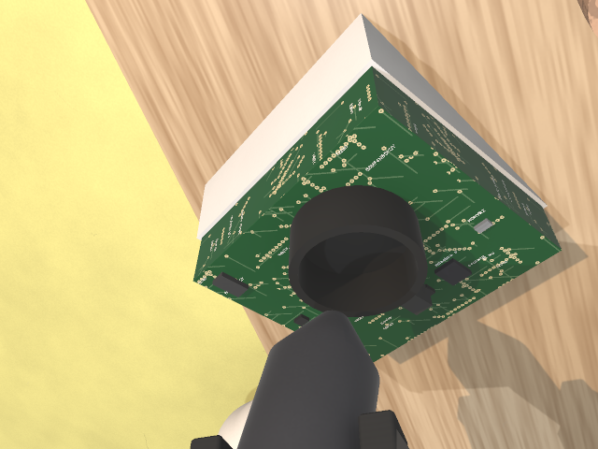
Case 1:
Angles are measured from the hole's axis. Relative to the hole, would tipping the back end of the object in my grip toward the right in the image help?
Yes

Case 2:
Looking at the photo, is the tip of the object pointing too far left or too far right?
It's pointing too far right.

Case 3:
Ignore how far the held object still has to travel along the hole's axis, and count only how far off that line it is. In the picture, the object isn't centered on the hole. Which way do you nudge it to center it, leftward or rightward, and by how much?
Rightward, 7 mm

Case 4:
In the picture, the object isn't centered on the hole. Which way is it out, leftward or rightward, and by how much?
Leftward, 7 mm

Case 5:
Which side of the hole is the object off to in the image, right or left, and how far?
Left, 7 mm

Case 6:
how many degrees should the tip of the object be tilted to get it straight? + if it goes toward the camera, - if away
+5.2°

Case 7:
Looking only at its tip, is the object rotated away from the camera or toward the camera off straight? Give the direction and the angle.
Away from the camera, 5.2°

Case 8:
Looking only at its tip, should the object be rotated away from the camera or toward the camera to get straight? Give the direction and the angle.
Toward the camera, 5.2°

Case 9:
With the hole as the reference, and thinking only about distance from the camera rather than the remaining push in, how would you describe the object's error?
Further from the camera than the target
